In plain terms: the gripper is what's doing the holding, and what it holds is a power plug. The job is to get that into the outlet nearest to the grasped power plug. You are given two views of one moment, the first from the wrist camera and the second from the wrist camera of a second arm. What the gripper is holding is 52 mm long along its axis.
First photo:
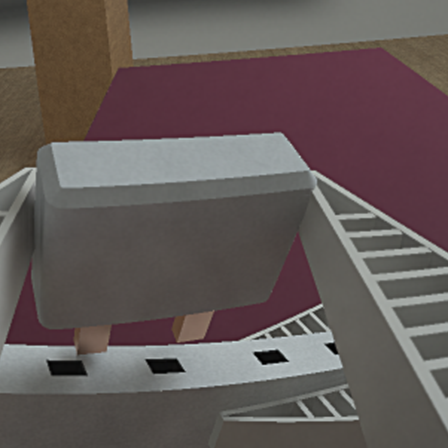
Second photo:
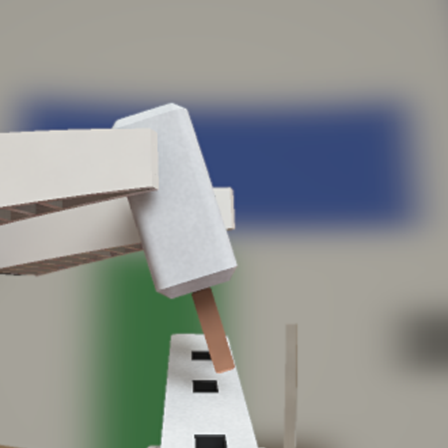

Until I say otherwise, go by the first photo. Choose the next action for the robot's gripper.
Swing the power plug's rear end 21° away from the viewer, pivoting on its leading end. Move the power plug 3.1 mm to the left and 6.2 mm toward the viewer. Then slide it straight in.

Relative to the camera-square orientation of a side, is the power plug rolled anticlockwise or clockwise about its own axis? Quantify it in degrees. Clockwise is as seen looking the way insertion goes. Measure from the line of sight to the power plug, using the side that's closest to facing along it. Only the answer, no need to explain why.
26° anticlockwise

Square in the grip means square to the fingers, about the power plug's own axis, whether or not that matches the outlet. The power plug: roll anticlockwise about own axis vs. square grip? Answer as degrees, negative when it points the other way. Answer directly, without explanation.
17

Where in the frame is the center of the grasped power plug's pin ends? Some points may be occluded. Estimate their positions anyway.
(139, 341)

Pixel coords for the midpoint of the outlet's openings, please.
(117, 367)

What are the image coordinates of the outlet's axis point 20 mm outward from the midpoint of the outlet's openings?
(137, 291)

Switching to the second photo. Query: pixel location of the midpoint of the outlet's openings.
(203, 369)

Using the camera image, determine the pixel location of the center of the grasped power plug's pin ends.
(223, 361)

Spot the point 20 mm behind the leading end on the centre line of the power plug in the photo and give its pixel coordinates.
(196, 274)

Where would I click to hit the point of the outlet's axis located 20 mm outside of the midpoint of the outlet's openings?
(205, 285)

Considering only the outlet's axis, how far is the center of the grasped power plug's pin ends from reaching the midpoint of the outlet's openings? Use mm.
4.0 mm

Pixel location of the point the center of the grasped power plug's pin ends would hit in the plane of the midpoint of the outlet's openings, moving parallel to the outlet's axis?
(223, 377)

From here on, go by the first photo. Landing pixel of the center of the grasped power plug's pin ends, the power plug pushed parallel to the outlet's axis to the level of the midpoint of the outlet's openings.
(135, 355)

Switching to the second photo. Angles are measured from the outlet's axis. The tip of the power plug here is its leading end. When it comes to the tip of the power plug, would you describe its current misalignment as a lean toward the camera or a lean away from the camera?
Toward
